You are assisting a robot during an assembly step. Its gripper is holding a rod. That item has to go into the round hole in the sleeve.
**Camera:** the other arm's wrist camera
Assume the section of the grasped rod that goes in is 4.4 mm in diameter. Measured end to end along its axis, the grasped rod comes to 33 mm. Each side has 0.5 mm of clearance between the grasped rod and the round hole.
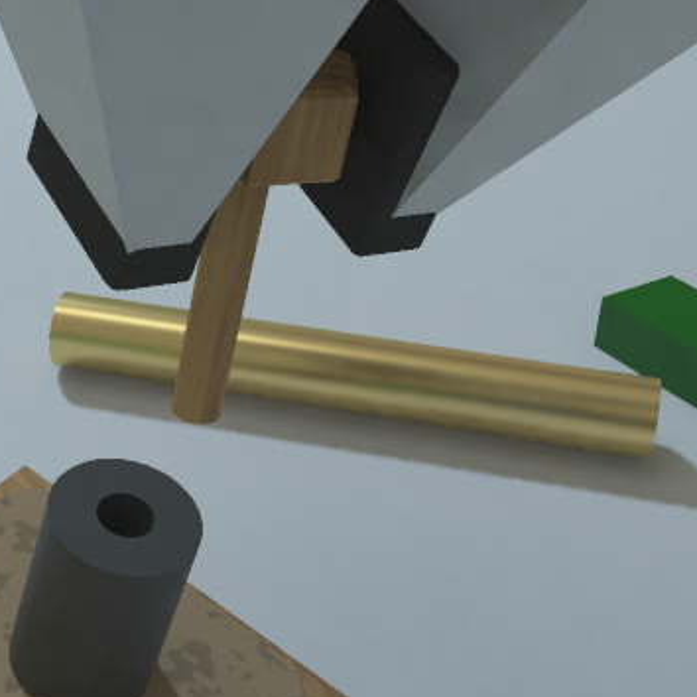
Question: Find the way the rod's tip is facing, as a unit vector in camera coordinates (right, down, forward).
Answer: [-0.16, 0.85, 0.50]
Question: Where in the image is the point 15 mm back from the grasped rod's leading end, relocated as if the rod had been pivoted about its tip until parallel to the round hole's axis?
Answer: (240,275)
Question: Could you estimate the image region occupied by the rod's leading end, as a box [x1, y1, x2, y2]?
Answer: [170, 395, 220, 424]
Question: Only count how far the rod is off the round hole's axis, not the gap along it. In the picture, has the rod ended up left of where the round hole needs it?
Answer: No
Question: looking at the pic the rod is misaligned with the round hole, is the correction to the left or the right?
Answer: to the left
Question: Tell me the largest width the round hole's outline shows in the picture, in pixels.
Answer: 60
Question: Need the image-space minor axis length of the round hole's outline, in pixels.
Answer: 42
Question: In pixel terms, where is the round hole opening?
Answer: (125,515)
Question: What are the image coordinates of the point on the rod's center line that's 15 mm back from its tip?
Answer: (226,260)
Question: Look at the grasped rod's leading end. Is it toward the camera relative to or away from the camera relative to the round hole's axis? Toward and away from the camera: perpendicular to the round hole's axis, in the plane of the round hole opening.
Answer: Away
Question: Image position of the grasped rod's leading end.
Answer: (195,409)
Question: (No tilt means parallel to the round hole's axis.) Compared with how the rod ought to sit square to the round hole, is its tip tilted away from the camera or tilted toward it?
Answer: Toward it
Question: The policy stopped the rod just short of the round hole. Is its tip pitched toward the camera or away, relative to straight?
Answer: Its tip is pitched toward the camera.
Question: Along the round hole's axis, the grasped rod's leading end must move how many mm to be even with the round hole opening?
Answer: 11 mm
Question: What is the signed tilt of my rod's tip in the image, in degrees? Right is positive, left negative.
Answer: 6°
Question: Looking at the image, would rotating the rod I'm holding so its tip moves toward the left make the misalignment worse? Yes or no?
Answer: No
